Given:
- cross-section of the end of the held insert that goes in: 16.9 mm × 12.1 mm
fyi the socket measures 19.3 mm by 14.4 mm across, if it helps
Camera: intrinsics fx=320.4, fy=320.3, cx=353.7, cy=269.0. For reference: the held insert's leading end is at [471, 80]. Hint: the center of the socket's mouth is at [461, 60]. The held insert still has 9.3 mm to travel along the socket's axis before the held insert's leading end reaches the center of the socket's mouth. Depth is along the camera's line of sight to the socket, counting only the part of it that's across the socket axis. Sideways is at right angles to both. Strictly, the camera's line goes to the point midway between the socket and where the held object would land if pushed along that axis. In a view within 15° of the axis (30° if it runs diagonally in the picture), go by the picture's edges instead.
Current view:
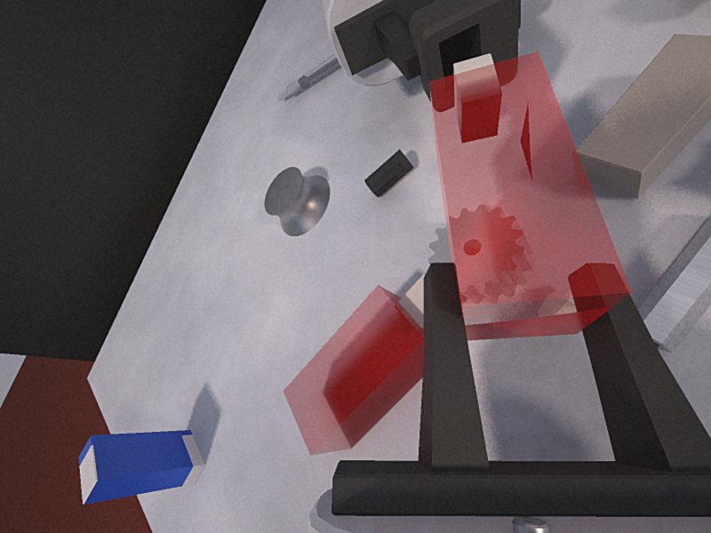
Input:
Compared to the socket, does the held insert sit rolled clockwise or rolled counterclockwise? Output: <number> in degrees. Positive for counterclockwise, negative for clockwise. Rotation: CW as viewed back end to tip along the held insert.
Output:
-4
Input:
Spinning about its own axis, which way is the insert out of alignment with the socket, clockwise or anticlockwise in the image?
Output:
It's out clockwise.
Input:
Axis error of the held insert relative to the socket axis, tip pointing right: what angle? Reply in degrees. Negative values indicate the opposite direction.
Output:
13
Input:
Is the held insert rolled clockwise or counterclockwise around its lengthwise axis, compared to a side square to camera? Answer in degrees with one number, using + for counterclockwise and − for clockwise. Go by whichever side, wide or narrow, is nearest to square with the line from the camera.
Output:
-12
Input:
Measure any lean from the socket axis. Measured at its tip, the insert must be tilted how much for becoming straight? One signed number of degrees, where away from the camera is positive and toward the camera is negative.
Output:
+3°
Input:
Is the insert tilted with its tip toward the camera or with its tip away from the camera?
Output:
It's tilted 3° with its tip toward the camera.
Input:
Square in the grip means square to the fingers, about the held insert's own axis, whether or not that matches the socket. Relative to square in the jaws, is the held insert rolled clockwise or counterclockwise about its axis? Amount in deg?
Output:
17° counterclockwise
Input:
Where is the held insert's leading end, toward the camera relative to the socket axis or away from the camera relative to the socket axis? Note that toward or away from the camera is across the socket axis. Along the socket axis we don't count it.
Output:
Away
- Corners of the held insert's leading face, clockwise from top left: [454, 63], [489, 53], [486, 95], [455, 103]
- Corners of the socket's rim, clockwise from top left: [438, 42], [479, 22], [483, 77], [446, 93]
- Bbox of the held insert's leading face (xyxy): [454, 53, 489, 103]
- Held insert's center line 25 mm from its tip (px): [482, 129]
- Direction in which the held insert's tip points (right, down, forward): [0.00, -0.91, 0.42]
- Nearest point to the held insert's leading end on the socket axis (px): [470, 71]
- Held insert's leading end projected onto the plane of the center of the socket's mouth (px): [462, 69]
